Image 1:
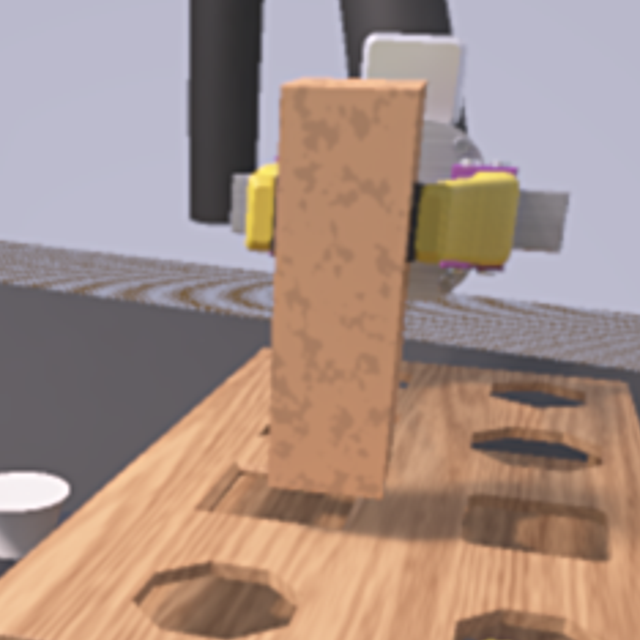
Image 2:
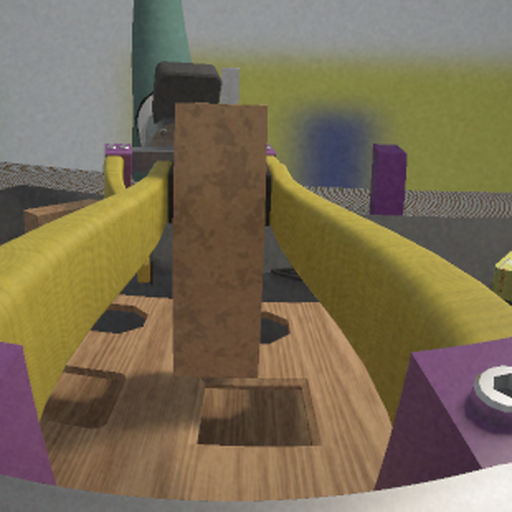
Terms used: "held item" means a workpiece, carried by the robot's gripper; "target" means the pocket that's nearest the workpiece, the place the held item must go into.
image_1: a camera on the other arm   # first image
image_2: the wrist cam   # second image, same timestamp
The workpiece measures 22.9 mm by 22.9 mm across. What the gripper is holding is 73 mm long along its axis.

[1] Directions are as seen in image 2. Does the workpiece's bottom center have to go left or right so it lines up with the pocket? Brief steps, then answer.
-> Bottom at (216, 359), pocket at (254, 409)
Gap along the axis ≈ 10.6 mm
Pushed straight in, it lands at (215, 387)
Its miss has a component of 39.4 px left
Scale that way ≈ 3.46 px/mm
Offset = 39.4 / 3.46 = 11.4 mm
Answer: Right
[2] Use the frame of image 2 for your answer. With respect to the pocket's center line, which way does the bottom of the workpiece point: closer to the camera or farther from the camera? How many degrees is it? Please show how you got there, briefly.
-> Bottom at (216, 359)
50 mm back along its center line: (219, 192)
If it were straight, that would be at (218, 194)
The difference has a component of 2.5 px farther from the camera
At about 0.75 px/mm, that's 2.5 / 0.75 = 3.3 mm
Its upper end leans asin(3.3 / 50) = 4° that way, so its bottom points closer to the camera
Answer: Closer, 4°
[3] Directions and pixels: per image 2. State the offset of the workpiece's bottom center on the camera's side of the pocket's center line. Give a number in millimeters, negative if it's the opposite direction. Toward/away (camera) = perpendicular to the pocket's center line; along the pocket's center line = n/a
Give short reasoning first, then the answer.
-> Image 2: bottom at (216, 359), pocket at (254, 409)
Image 1: bottom at (332, 470), pocket at (287, 492)
Let g be the gap along the axis, d the offset away from image 2's camera, and s the offset to the right in image 2
s ≈ -11.4 mm
In image 2 it looks 14.5 mm out along the axis: 0.8 g + 0.6 d + 0.03 s = 14.5
In image 1 it looks 5.2 mm out along the axis: 0.93 g - 0.36 d + 0.07 s = 5.2
Solving: g = 10.6 mm, d = 10.6 mm
Answer: -10.6
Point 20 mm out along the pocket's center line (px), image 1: (292, 406)
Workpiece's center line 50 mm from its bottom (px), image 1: (348, 221)
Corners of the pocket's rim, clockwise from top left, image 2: (205, 380), (301, 381), (313, 441), (196, 439)
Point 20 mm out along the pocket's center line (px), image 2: (257, 351)
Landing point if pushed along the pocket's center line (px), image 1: (328, 517)
